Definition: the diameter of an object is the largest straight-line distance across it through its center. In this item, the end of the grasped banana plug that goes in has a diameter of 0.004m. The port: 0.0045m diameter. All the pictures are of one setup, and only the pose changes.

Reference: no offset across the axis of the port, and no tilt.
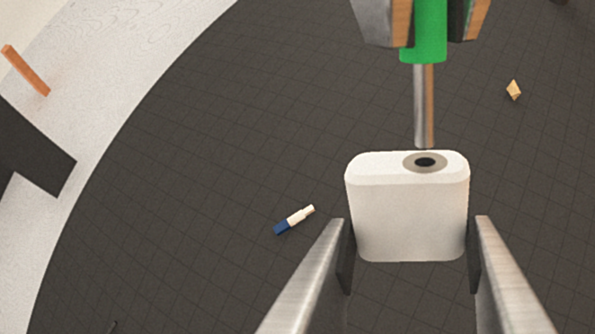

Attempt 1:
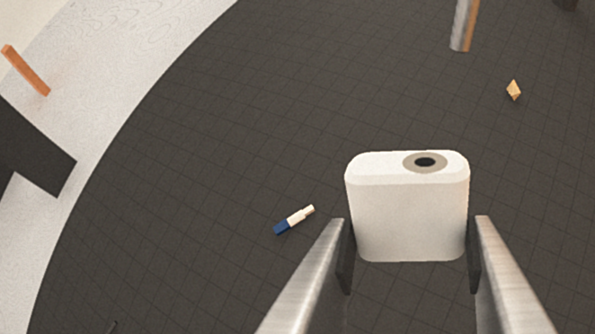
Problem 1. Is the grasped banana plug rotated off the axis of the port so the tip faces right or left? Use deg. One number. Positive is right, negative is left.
-8
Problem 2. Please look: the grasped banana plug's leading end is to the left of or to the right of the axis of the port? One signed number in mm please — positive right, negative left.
6.6
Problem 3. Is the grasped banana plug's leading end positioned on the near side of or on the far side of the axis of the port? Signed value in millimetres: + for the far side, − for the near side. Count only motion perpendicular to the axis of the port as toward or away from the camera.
4.1
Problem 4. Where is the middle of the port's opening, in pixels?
(425,162)

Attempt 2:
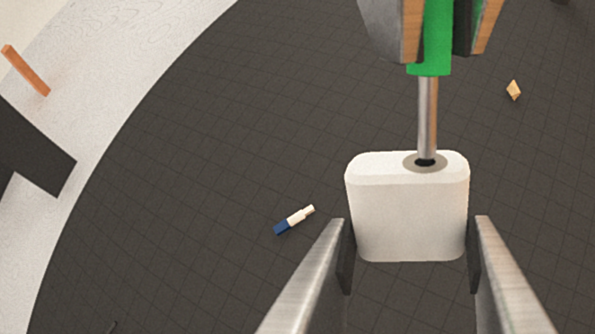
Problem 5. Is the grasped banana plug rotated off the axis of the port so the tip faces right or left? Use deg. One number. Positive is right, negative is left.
-2
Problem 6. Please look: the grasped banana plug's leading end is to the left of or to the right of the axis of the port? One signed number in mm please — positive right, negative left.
0.4
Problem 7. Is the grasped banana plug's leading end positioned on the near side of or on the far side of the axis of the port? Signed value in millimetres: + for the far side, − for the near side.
1.3
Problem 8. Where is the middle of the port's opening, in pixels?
(425,162)

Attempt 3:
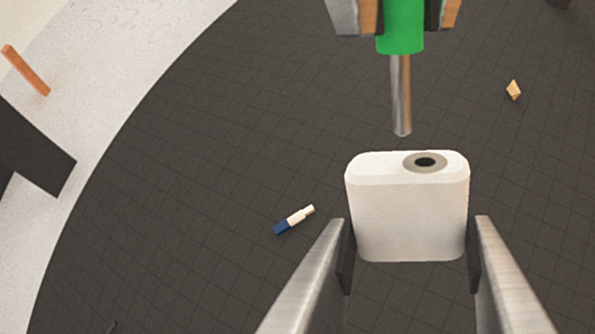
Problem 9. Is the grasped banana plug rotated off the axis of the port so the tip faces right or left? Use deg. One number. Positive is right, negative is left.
-1
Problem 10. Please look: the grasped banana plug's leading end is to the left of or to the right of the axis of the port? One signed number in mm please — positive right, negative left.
-4.3
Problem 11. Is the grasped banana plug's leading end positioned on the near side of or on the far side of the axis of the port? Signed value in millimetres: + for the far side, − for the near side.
2.4
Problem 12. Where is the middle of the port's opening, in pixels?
(425,162)

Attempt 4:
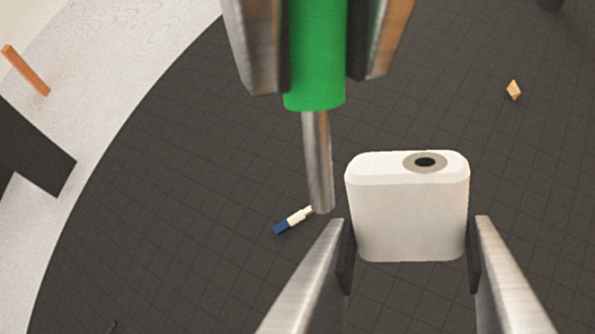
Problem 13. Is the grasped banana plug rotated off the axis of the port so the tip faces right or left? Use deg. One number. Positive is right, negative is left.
-6
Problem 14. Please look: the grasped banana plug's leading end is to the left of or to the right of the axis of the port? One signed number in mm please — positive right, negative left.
-19.4
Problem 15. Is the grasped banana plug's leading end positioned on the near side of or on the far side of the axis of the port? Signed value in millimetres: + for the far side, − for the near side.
-16.3
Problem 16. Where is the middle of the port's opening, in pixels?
(425,162)

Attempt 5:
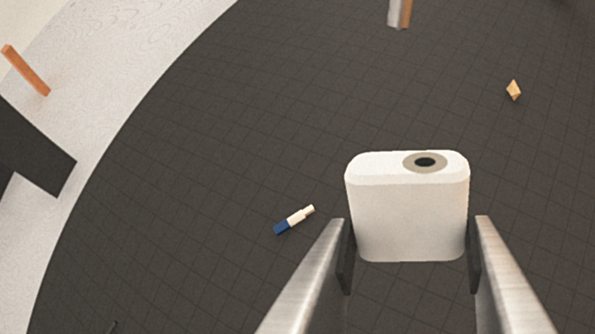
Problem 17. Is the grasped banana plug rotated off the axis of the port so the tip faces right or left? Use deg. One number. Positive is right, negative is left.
-10
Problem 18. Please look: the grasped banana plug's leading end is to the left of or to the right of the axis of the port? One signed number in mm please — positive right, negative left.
-4.2
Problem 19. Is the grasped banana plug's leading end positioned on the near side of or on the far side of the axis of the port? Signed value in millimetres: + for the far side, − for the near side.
-0.6
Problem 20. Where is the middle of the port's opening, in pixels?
(425,162)
